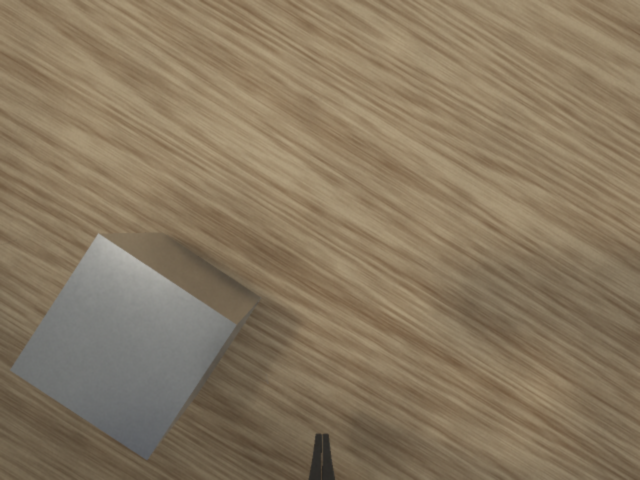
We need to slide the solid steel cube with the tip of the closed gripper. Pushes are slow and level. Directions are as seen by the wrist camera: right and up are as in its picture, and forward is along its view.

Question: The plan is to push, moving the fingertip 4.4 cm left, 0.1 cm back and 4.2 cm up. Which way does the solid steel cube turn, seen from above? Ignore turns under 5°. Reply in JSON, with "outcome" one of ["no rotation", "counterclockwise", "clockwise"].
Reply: {"outcome": "counterclockwise"}

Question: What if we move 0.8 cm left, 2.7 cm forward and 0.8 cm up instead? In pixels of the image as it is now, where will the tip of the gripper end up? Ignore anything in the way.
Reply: [301, 401]

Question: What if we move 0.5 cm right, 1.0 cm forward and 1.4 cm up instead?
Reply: [335, 404]

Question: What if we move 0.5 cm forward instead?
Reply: [321, 449]

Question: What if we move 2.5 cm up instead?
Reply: [322, 384]

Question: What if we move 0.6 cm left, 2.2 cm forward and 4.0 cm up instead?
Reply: [306, 326]

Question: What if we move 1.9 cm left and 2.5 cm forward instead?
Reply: [276, 423]
